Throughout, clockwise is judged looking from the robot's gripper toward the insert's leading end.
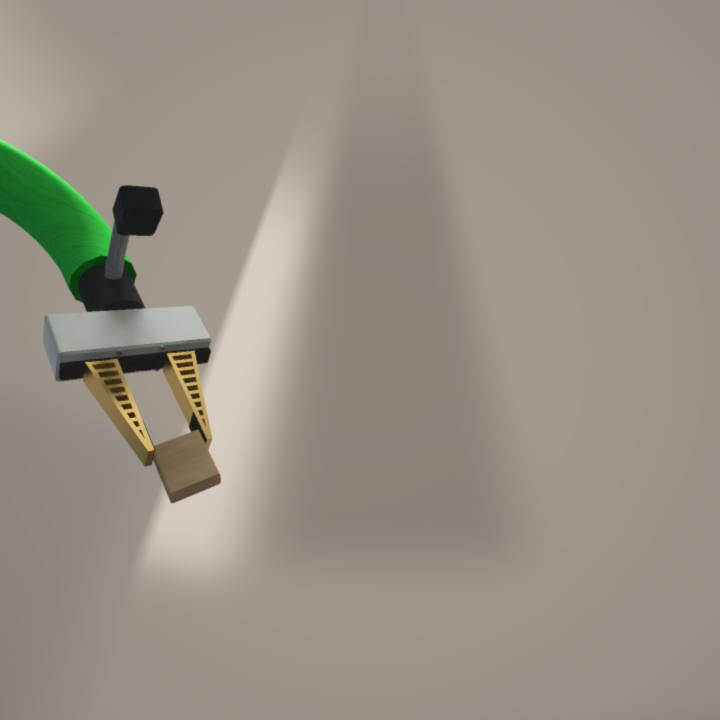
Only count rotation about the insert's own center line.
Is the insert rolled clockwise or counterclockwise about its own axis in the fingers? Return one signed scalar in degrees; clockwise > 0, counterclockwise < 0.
17
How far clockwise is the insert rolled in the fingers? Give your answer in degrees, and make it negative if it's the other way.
17
